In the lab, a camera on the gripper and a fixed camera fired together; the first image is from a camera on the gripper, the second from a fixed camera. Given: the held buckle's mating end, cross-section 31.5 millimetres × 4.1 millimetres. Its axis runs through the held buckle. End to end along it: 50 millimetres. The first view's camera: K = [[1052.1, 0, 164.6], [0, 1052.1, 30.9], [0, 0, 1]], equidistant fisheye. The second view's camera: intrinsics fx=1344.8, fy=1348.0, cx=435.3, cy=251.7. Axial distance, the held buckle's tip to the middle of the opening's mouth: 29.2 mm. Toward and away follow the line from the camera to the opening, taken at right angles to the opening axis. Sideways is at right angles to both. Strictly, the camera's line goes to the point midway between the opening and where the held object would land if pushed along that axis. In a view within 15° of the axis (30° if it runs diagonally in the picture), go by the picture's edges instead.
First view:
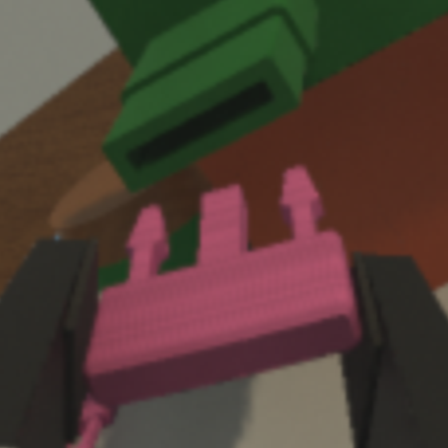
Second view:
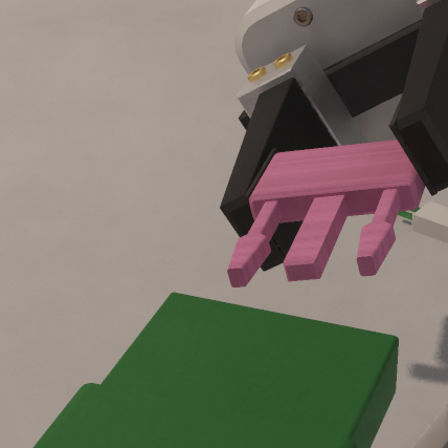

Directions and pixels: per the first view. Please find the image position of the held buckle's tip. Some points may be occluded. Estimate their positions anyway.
(224, 198)

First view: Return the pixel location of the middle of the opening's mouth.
(198, 127)

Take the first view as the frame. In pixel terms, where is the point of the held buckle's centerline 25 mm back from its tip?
(223, 269)

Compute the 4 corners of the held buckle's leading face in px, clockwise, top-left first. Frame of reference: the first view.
(140, 209), (303, 165), (309, 187), (148, 230)

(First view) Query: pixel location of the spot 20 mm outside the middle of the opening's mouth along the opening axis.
(183, 169)

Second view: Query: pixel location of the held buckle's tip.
(301, 272)

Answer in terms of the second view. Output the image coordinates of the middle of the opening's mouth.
(282, 343)

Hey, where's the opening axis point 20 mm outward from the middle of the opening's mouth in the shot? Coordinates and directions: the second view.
(320, 280)

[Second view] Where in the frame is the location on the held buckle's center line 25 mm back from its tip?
(329, 210)

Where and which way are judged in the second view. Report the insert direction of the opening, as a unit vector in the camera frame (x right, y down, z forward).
[-0.24, 0.50, -0.84]

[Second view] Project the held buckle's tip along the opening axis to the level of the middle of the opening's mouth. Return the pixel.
(244, 360)

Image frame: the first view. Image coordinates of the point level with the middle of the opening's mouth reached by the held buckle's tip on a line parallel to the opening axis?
(241, 133)

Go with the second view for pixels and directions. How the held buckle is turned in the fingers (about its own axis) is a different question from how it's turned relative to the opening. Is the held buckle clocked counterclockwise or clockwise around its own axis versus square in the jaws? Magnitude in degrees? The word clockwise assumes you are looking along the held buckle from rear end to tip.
Counterclockwise, 20°

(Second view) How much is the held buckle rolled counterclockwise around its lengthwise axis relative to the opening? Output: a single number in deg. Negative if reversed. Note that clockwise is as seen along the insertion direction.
-14

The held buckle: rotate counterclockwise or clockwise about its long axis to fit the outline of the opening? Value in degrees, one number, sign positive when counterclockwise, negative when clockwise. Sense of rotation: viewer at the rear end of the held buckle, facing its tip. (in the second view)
14

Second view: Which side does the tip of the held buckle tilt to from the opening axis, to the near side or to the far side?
Near side

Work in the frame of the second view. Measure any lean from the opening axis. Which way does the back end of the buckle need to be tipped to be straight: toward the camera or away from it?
The back end needs to be tipped toward the camera.

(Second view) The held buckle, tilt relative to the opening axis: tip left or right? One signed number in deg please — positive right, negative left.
4

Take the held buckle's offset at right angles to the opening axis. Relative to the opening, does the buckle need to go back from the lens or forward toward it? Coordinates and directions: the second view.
Forward toward the lens, 7.4 mm.

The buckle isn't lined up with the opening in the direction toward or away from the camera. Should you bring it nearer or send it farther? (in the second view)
Nearer

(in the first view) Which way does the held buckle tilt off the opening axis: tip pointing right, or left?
Left

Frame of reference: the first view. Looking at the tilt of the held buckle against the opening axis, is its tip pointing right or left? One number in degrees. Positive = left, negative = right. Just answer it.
5
